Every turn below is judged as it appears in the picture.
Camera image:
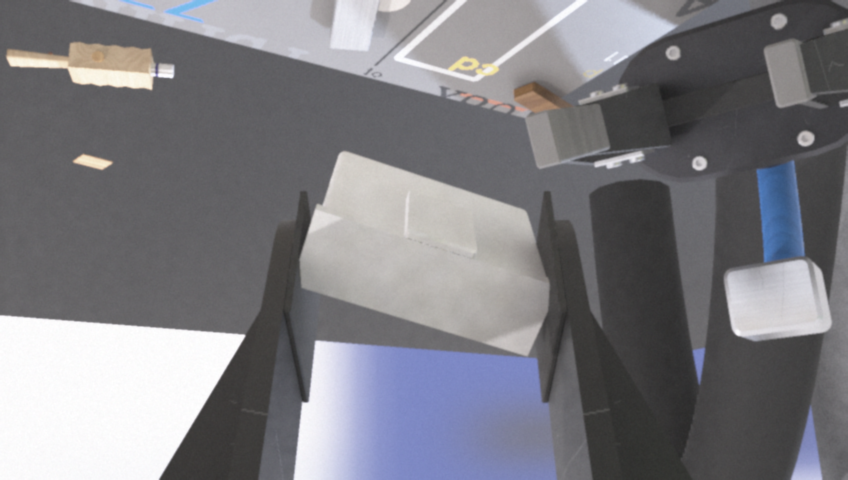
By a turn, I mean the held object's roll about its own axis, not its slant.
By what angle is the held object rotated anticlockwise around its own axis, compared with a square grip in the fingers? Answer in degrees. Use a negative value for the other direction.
-19
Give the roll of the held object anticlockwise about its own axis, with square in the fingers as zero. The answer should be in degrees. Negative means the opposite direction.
-19
